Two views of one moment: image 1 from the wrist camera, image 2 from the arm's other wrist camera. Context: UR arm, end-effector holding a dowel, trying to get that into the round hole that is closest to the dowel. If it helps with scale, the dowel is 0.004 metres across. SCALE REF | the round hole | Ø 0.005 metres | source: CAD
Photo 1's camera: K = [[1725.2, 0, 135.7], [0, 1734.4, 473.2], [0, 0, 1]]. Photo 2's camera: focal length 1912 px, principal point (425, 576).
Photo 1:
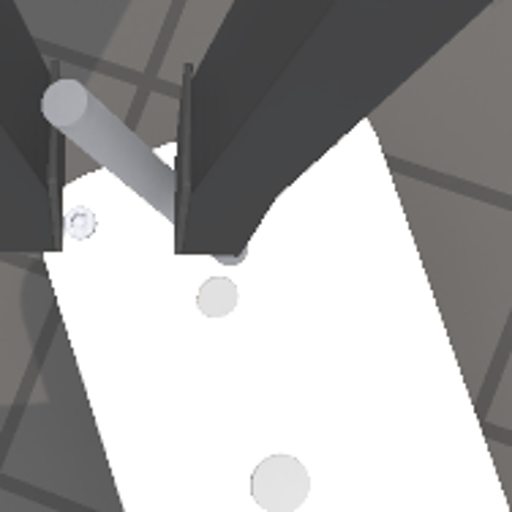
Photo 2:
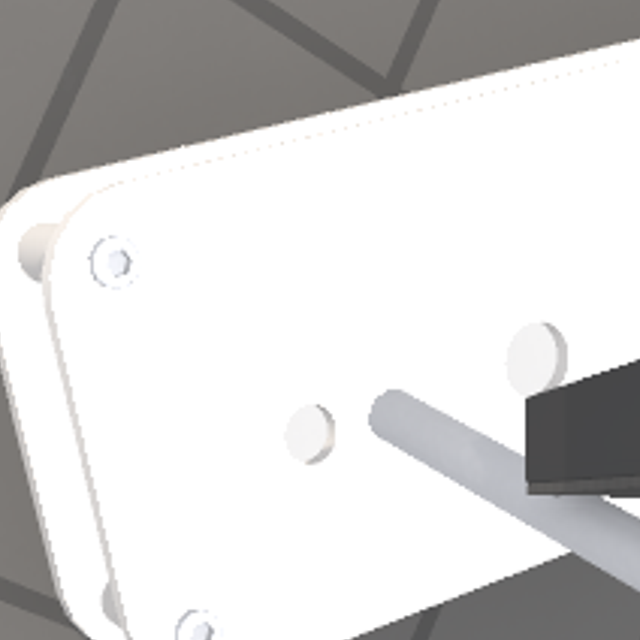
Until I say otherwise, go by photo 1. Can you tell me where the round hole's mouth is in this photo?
(217, 295)
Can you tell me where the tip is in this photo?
(231, 248)
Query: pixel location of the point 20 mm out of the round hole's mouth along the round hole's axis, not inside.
(192, 254)
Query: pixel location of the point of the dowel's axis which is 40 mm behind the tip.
(102, 135)
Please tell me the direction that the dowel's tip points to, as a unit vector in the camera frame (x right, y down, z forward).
[0.33, 0.12, 0.93]
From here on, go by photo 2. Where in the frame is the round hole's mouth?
(312, 434)
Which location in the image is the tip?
(391, 414)
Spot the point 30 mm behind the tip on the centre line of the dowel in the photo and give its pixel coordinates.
(627, 547)
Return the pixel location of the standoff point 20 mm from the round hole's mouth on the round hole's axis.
(445, 470)
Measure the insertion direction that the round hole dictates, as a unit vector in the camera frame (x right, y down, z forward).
[-0.54, -0.19, 0.82]
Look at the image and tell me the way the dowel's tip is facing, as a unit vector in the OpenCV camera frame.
[-0.51, -0.35, 0.79]
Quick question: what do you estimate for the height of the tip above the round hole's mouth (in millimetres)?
14.7 mm
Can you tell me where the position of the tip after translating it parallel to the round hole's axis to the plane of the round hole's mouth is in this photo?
(296, 392)
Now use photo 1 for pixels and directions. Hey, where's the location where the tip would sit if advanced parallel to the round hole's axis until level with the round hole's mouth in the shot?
(246, 279)
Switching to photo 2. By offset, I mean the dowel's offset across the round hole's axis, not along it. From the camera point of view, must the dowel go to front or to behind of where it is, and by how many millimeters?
To behind, 2.4 mm
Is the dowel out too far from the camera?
No
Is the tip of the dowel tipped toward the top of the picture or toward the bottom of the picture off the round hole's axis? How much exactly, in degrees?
Up, 9 deg
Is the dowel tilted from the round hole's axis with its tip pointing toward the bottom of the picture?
No
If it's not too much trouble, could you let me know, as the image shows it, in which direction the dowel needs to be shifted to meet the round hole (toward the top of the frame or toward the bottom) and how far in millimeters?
Toward the bottom of the frame, 3.1 mm
